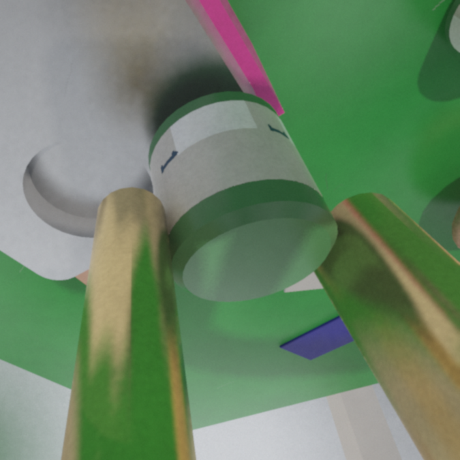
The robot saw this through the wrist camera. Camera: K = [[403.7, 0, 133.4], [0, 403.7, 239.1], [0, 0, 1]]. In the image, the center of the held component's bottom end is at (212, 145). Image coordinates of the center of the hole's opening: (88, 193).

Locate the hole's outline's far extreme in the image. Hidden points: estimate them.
(95, 237)

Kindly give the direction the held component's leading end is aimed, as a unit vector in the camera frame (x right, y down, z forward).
[-0.12, -0.79, 0.60]

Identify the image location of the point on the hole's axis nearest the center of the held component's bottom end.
(87, 202)

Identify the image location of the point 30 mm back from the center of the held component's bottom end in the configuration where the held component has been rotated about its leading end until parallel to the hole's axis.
(231, 233)

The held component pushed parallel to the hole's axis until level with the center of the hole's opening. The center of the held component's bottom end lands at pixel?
(210, 137)

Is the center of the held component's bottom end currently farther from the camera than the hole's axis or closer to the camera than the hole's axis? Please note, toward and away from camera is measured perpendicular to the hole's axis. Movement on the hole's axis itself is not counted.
closer

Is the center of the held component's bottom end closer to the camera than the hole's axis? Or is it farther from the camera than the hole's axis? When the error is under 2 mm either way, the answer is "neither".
closer

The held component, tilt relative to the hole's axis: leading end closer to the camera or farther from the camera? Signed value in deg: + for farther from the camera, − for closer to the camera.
-6

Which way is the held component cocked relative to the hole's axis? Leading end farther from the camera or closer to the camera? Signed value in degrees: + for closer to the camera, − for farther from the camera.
+6

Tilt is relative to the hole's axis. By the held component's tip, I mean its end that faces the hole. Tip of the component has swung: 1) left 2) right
1

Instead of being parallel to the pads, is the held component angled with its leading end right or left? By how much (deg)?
left, 7°

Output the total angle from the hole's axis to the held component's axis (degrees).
9°
